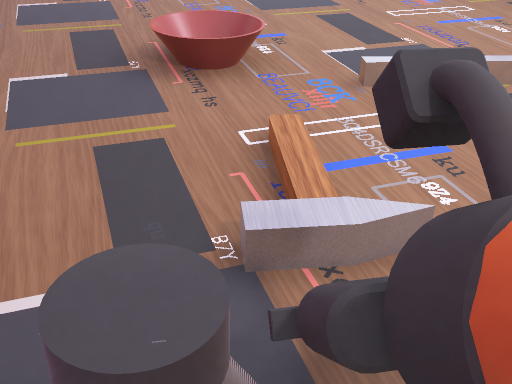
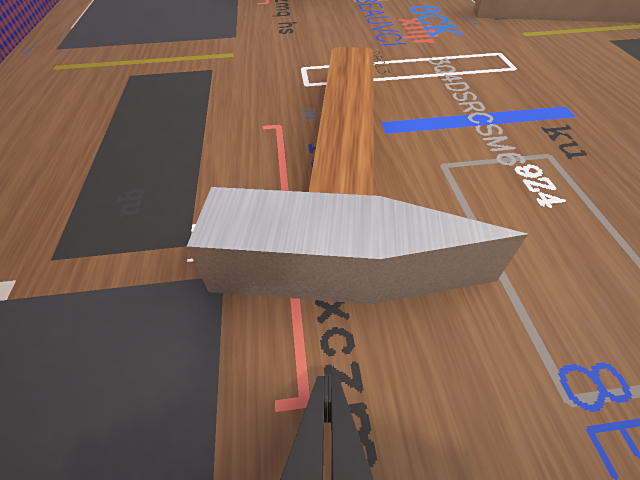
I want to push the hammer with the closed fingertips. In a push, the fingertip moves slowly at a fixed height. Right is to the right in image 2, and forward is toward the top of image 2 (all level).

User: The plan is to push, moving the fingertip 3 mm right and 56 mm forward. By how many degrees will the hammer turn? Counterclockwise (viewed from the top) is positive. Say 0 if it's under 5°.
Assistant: 0
